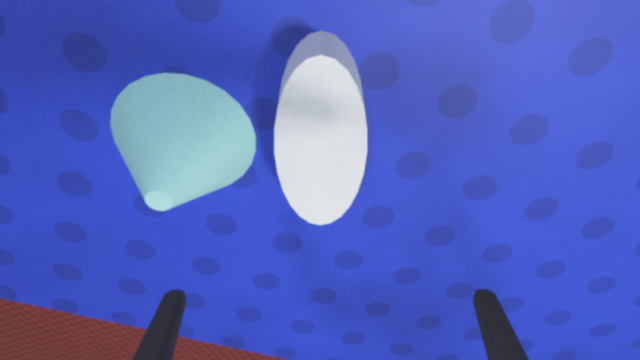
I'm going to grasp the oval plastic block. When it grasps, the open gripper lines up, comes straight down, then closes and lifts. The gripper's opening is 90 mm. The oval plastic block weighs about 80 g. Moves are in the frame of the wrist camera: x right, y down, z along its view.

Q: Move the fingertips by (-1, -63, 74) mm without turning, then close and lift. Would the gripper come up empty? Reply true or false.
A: false

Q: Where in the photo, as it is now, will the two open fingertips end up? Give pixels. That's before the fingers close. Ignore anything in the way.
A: (228, 124) and (418, 122)

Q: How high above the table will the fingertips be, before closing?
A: 20 mm
